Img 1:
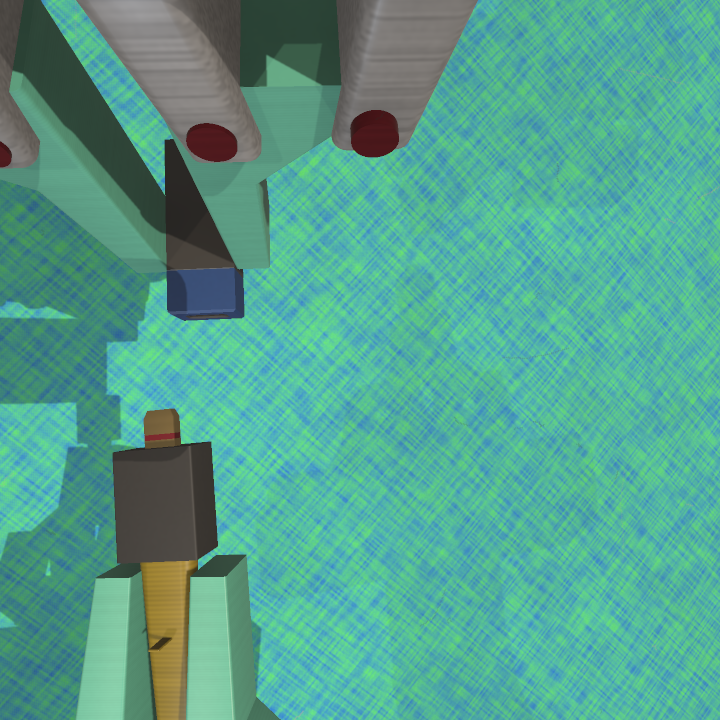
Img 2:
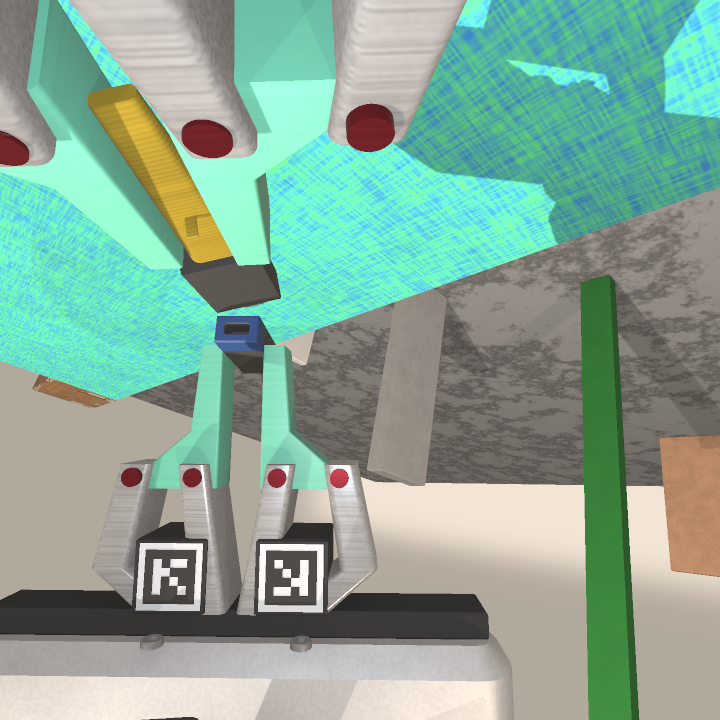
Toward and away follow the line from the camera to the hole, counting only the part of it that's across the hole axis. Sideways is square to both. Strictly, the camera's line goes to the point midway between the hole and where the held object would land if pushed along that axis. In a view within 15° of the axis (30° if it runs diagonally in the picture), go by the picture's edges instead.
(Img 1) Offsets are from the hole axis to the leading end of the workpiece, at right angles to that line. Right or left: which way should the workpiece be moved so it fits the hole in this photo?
right

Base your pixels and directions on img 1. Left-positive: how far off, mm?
7 mm

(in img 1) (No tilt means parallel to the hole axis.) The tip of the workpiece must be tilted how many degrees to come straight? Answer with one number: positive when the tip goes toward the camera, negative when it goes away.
+2°

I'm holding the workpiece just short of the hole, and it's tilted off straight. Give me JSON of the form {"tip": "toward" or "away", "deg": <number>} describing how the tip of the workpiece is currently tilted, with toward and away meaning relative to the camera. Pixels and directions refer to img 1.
{"tip": "away", "deg": 2}

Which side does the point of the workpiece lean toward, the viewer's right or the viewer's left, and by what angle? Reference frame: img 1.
The viewer's left, 2°

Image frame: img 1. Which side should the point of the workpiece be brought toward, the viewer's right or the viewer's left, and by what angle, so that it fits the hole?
The viewer's right, 2°
